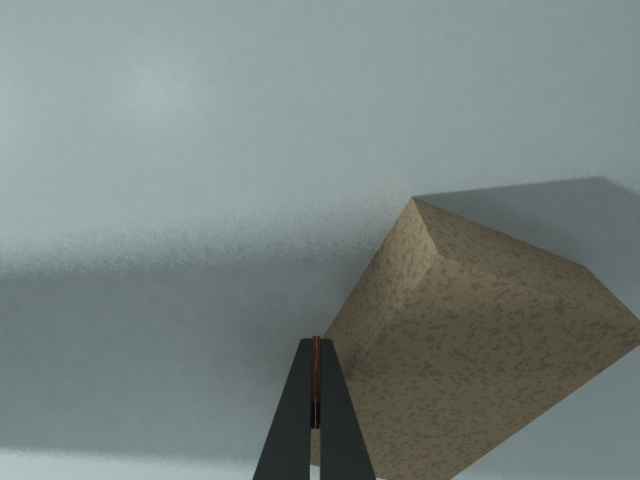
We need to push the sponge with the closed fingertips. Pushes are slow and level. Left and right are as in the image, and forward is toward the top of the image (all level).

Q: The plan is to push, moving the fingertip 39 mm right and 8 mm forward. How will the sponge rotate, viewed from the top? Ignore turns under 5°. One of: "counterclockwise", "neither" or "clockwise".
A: clockwise
